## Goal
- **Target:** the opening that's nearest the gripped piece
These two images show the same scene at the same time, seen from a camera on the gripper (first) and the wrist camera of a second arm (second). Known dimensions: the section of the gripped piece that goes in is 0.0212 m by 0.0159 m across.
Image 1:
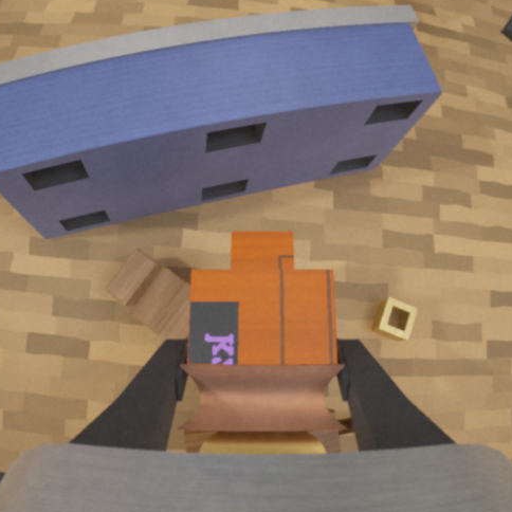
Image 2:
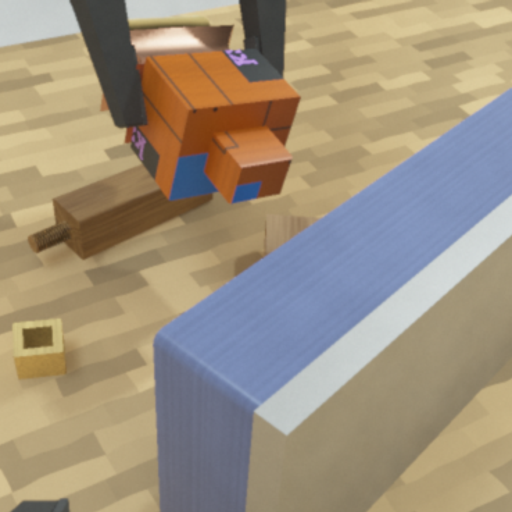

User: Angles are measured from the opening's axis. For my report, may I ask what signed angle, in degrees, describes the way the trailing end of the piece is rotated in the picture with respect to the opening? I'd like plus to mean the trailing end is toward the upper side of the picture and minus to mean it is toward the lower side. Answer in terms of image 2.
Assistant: +16.3°

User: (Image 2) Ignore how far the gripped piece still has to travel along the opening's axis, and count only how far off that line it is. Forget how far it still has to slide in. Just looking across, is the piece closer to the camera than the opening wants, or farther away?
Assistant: farther away

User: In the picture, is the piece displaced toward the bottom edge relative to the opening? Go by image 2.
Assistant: Yes

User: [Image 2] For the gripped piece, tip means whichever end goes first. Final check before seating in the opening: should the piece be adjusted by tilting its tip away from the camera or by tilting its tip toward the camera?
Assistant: It should be adjusted by tilting its tip 7.6° away from the camera.
